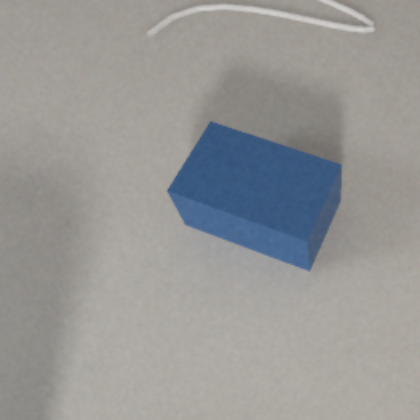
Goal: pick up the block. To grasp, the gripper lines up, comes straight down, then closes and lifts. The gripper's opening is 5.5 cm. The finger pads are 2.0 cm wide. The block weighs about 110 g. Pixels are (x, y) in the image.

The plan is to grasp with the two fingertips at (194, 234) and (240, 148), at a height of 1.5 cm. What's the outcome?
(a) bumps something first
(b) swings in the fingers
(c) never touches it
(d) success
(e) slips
d
